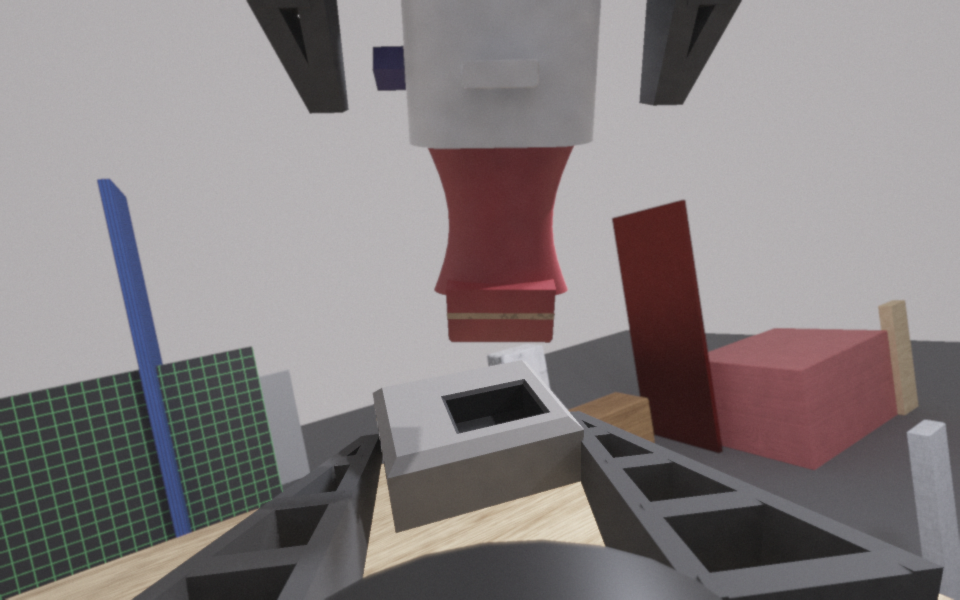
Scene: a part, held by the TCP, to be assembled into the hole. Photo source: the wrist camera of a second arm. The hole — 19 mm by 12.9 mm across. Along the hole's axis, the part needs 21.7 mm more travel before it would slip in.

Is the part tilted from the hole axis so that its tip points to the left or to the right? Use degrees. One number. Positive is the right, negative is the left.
-2
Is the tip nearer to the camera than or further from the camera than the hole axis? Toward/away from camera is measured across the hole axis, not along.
Nearer
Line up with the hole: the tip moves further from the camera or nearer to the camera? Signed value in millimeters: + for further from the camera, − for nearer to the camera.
6
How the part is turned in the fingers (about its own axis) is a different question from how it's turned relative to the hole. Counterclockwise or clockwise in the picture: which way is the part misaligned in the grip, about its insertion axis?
clockwise
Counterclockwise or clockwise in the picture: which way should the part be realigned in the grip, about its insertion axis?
counterclockwise
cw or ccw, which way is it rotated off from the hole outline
cw
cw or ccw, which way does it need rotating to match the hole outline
ccw
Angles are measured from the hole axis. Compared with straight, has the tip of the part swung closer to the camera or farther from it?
farther
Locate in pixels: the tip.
[500, 325]
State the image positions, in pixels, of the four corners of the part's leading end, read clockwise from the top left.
[457, 310], [544, 310], [549, 342], [451, 342]
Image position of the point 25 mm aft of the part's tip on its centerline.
[500, 196]
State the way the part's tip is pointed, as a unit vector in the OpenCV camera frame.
[0.02, 0.89, 0.46]
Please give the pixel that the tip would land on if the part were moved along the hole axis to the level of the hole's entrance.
[503, 420]
